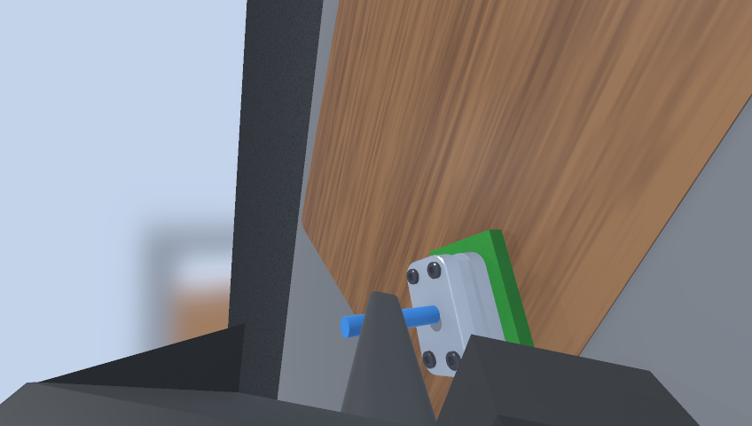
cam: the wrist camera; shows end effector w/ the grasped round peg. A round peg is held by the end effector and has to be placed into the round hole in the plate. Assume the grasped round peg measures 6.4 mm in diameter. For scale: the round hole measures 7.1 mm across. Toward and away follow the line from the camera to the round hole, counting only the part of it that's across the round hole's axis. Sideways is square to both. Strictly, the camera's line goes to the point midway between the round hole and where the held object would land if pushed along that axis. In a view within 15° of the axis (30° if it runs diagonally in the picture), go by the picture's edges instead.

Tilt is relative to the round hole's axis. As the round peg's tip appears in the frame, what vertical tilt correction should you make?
Tip tilted up

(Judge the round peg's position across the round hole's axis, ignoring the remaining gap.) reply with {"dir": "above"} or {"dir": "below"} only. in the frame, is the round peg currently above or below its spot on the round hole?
{"dir": "above"}
